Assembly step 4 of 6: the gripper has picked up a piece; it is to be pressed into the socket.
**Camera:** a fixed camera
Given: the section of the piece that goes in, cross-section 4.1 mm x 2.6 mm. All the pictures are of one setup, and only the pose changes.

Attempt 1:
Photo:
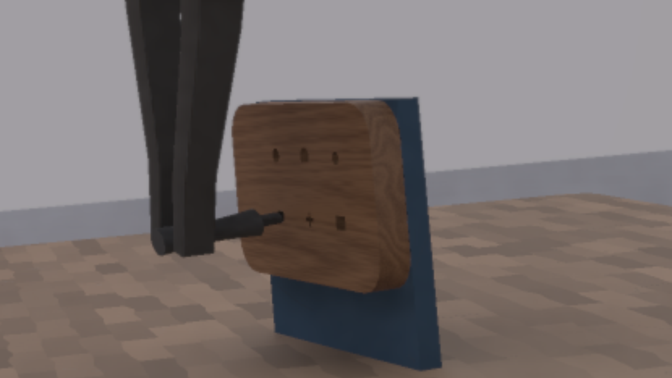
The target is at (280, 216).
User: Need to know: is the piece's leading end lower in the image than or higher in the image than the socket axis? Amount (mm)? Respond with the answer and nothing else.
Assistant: 0.3 mm lower
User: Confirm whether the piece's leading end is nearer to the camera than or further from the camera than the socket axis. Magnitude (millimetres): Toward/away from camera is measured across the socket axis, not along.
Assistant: 3.1 mm nearer

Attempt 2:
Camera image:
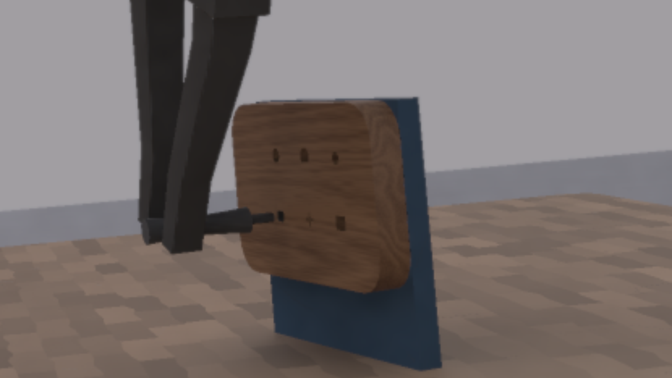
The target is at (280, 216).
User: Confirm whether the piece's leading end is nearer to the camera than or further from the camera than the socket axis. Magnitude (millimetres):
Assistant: 3.5 mm further
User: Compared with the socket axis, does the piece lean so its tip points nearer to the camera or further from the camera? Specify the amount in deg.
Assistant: 9° nearer

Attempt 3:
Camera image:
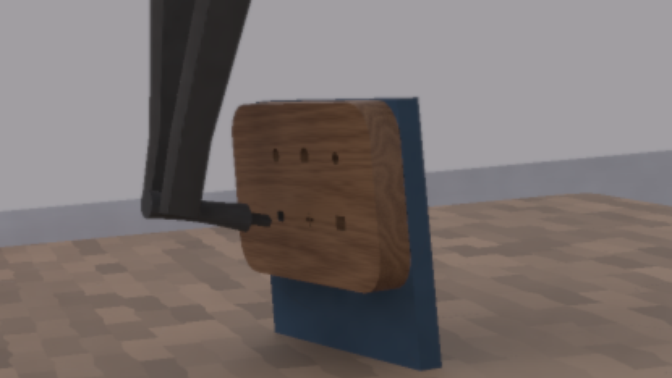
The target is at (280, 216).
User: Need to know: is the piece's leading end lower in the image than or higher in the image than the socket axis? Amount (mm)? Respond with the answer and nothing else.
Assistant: 1.0 mm lower
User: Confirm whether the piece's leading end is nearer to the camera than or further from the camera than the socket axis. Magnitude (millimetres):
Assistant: 1.3 mm further
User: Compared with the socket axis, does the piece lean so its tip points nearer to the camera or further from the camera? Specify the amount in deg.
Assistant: 1° nearer

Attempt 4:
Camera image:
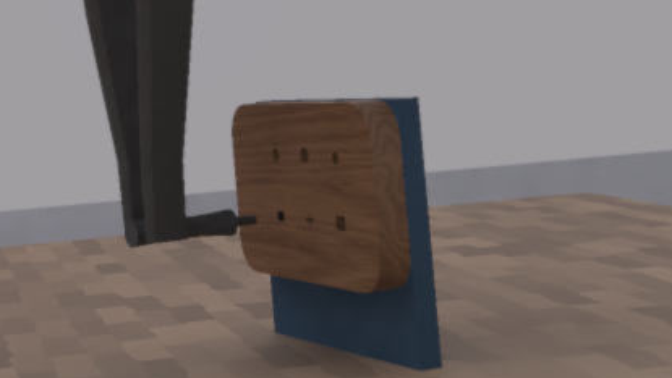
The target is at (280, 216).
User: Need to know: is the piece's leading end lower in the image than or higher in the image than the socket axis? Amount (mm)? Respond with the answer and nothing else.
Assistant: 0.0 mm
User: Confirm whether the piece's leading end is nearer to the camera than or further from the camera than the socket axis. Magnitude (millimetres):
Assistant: 0.0 mm
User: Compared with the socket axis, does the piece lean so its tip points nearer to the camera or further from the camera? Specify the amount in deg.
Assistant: 0°

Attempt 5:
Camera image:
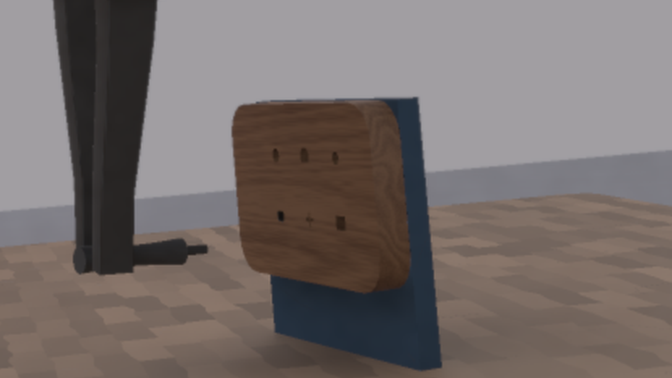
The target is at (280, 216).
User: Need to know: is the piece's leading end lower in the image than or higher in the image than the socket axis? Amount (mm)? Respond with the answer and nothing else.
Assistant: 6.8 mm lower
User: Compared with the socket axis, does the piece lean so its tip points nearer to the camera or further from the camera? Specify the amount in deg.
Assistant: 1° further

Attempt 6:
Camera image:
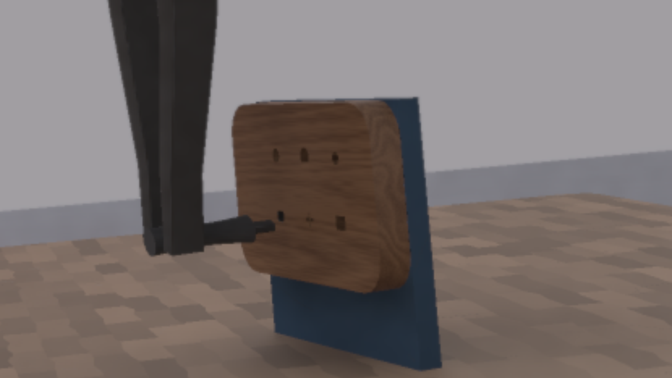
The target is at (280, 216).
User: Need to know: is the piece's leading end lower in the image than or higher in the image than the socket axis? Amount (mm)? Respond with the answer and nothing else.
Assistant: 2.4 mm lower
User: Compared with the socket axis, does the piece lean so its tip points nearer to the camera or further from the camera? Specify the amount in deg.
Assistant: 2° nearer

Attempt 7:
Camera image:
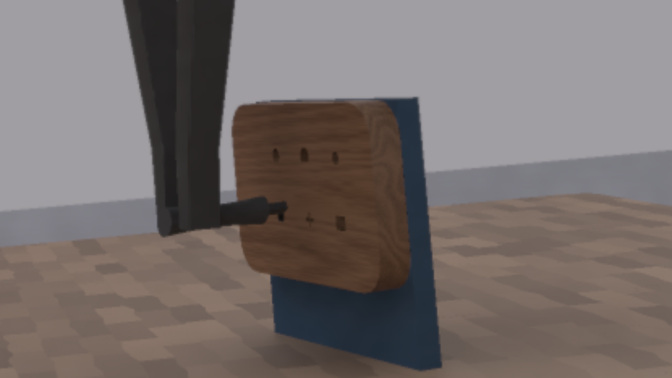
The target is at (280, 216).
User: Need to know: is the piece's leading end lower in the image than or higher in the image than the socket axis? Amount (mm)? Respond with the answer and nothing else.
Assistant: 2.5 mm higher
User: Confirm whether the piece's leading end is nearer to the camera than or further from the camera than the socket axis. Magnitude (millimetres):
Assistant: 6.5 mm nearer
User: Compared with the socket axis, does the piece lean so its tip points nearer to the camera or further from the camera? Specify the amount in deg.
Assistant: 3° further
